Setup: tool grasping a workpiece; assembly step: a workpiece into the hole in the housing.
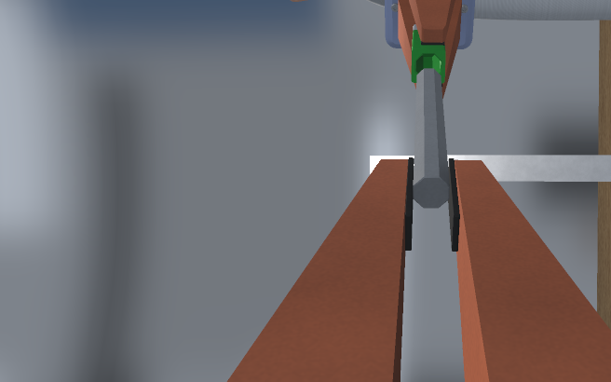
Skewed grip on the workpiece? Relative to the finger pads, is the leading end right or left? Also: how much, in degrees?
0°

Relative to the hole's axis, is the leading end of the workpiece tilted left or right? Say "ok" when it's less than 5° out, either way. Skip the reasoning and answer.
ok

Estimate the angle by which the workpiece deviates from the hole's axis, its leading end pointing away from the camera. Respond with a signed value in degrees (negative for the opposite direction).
0
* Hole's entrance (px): [428, 66]
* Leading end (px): [428, 79]
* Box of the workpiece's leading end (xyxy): [416, 68, 440, 91]
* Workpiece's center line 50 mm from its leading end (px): [429, 133]
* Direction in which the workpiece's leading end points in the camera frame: [0.00, -0.49, 0.87]
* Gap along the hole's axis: 16.6 mm
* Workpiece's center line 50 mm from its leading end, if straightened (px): [429, 133]
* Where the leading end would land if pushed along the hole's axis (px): [428, 66]
